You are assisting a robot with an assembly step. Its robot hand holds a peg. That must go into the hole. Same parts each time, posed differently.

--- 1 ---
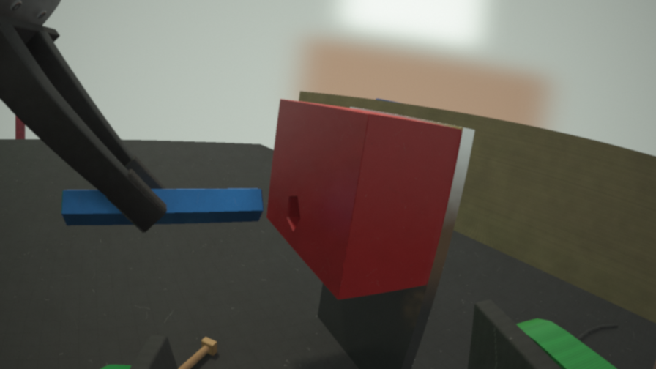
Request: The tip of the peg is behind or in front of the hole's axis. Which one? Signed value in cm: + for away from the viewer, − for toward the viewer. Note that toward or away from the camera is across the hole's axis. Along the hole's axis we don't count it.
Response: -0.2
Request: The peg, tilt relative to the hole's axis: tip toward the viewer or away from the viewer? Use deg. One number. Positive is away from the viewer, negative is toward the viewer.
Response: 0

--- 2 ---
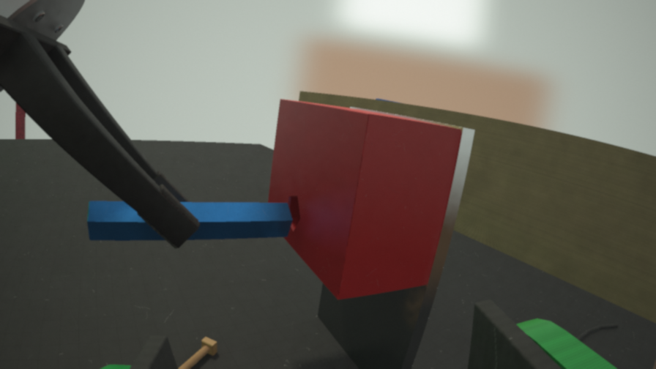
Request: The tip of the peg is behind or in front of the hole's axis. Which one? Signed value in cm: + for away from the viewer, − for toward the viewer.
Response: -0.4
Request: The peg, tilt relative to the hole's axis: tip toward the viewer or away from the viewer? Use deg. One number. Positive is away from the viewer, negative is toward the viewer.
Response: 2

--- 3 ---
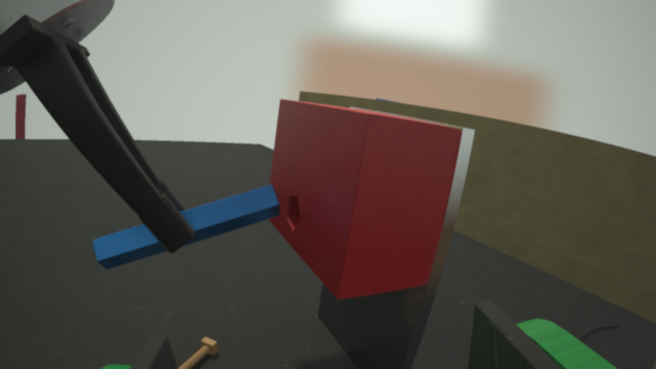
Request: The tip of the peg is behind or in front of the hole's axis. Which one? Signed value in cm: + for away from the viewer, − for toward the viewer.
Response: -0.3
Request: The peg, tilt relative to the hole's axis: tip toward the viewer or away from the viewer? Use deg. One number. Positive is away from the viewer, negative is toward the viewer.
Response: -11

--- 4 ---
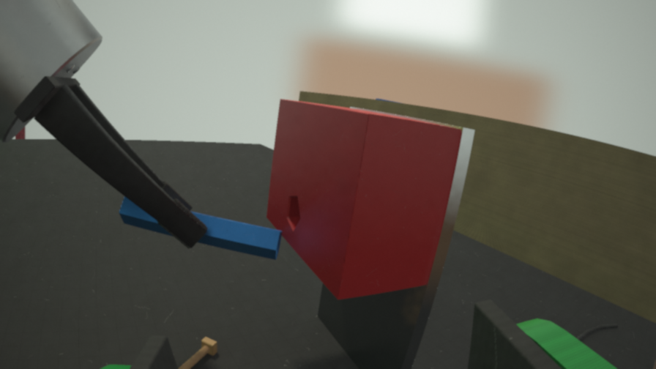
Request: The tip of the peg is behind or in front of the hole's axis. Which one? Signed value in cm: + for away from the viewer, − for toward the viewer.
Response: 1.4
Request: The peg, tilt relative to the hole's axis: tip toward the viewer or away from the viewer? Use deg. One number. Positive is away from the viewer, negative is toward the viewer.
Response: -24

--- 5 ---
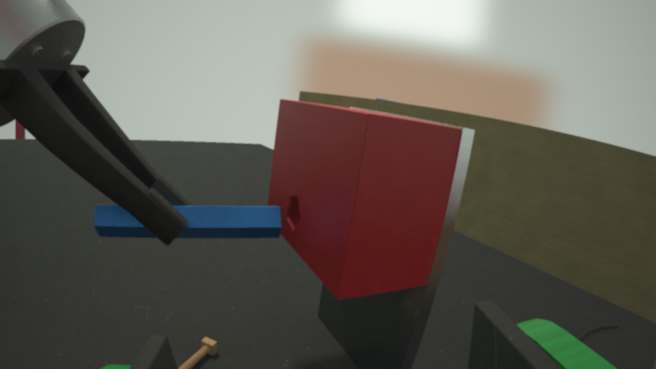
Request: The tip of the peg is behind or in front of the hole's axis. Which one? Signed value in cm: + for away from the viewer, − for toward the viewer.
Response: 0.2
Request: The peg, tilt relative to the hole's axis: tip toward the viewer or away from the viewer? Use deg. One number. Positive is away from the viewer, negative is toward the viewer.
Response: -10

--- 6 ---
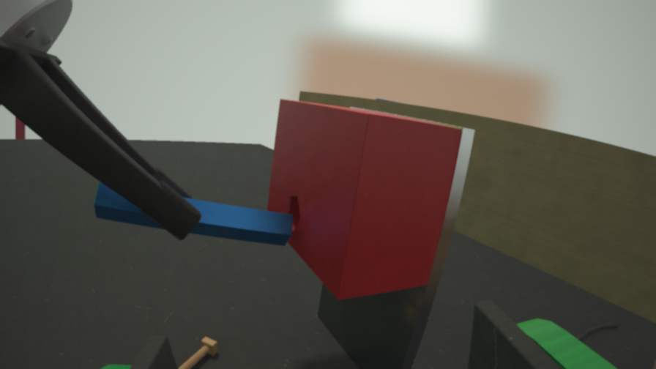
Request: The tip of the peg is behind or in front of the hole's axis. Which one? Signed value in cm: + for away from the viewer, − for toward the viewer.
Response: -0.3
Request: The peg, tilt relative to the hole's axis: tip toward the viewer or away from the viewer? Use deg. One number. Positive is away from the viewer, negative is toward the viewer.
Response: -3

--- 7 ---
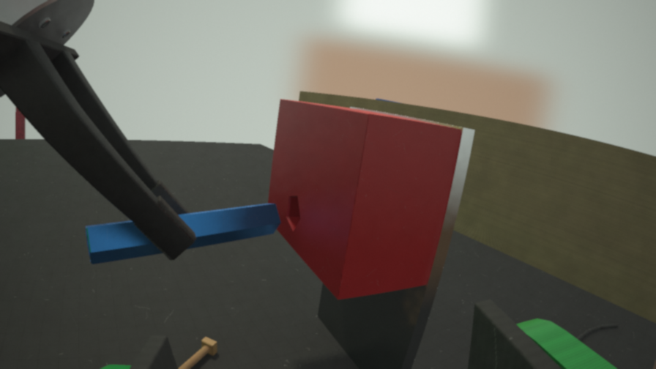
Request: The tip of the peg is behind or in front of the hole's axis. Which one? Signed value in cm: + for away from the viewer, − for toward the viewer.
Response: 0.9
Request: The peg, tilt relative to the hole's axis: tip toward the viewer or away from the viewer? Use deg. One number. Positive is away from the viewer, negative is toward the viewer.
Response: 14
